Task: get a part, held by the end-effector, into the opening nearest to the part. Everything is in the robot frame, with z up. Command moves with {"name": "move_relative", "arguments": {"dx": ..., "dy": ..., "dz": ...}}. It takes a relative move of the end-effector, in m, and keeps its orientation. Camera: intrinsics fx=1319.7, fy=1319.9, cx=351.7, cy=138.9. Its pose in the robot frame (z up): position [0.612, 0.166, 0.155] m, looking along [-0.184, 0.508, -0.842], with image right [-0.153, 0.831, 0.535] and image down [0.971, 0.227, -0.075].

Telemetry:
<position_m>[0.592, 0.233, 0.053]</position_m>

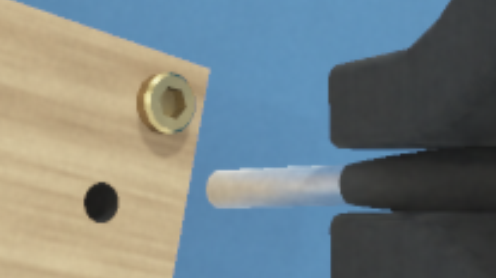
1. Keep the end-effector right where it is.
{"name": "move_relative", "arguments": {"dx": 0.000, "dy": 0.000, "dz": 0.000}}

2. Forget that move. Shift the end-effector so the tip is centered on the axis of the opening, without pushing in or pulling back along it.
{"name": "move_relative", "arguments": {"dx": 0.003, "dy": -0.005, "dz": 0.001}}
